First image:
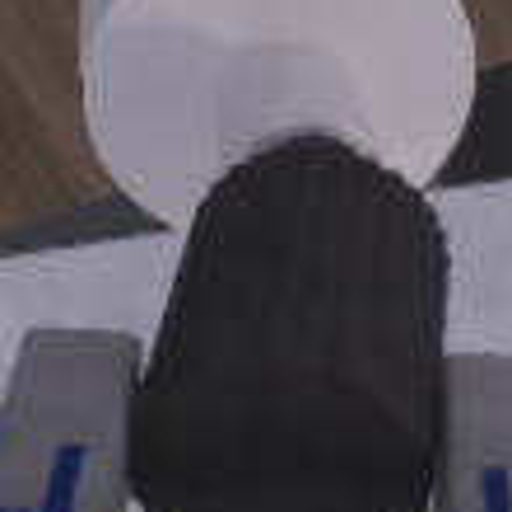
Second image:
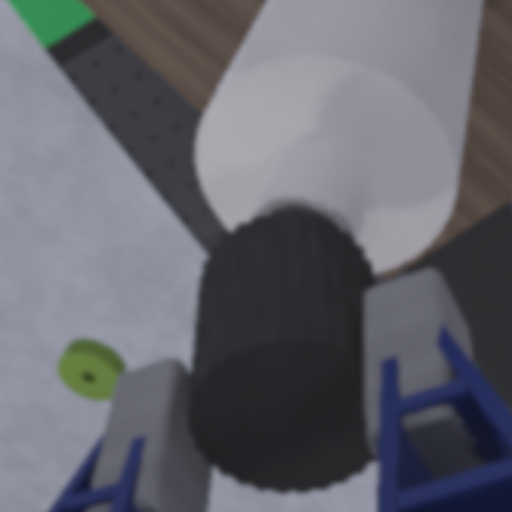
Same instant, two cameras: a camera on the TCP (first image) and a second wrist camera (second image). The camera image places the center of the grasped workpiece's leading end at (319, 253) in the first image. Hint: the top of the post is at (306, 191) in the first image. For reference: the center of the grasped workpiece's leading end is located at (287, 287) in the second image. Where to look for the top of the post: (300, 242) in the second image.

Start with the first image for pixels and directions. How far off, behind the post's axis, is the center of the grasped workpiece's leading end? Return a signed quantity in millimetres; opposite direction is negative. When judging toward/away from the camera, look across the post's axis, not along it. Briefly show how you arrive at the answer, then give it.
The first image: leading end at (319, 253), post at (306, 191)
The second image: leading end at (287, 287), post at (300, 242)
Let g be the gap along the axis, d the offset away from the first image's camera, and s the offset to the right in the first image
s ≈ 0.0 mm
In the first image it looks 5.5 mm out along the axis: 0.61 g + 0.79 d = 5.5
In the second image it looks 6.1 mm out along the axis: 0.64 g - 0.46 d + 0.62 s = 6.1
Solving: g = 9.3 mm, d = -0.3 mm
So: -0.3

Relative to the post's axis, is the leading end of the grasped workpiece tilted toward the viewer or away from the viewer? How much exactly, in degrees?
Away, 3°

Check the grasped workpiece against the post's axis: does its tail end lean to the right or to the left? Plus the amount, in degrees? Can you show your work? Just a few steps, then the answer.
Leading end at (319, 253)
20 mm back along its center line: (287, 421)
If it were straight, that would be at (356, 422)
The difference has a component of 67.1 px to the left
At about 13.34 px/mm, that's 67.1 / 13.34 = 5.0 mm
Its tail end leans asin(5.0 / 20) = 14° that way, so its leading end points to the right
So: Left, 14°
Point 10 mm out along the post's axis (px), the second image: (284, 290)
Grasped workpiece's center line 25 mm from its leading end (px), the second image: (291, 417)
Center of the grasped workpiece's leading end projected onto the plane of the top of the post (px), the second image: (301, 243)
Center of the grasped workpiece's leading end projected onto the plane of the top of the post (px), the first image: (305, 189)
